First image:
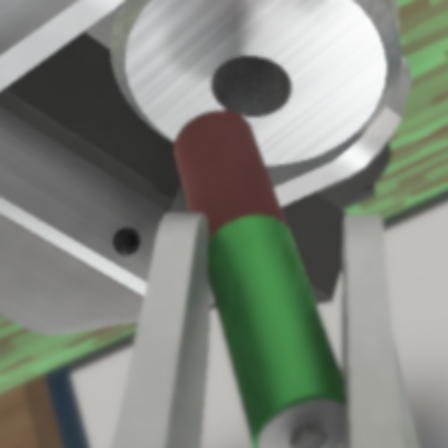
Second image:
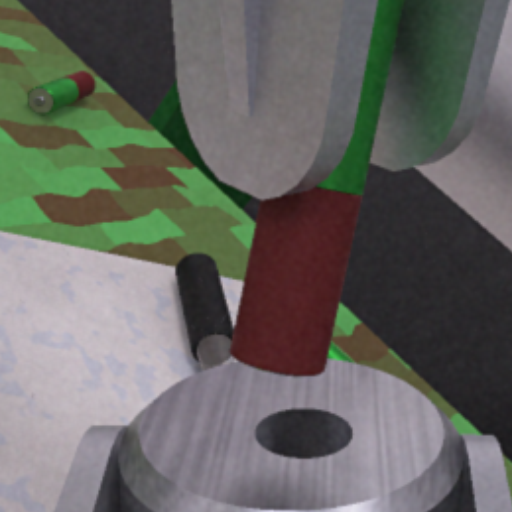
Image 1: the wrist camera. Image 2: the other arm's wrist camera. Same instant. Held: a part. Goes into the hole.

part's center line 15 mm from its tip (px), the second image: (305, 228)
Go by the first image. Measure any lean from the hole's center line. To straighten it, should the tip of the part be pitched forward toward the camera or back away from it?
The tip should be pitched forward toward the camera.
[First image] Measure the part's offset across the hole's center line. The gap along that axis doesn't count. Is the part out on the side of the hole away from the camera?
Yes
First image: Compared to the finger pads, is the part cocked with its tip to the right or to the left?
left
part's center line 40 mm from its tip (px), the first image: (295, 398)
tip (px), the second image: (276, 363)
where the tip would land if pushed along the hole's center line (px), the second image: (276, 446)
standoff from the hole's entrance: 10.2 mm
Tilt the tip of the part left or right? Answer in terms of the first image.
Right
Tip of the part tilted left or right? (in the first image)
Left
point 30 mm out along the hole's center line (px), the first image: (235, 259)
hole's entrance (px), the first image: (251, 87)
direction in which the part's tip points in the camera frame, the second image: [-0.21, 0.97, 0.09]
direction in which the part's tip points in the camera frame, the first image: [-0.29, -0.54, 0.79]
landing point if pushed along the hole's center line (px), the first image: (220, 88)
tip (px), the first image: (213, 140)
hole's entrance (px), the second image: (303, 432)
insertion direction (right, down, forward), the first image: [0.00, -0.59, 0.80]
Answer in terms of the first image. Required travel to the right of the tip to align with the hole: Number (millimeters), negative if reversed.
4.3
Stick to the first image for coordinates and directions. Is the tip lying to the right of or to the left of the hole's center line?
left
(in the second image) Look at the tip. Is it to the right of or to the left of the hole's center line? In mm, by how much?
left, 3.1 mm
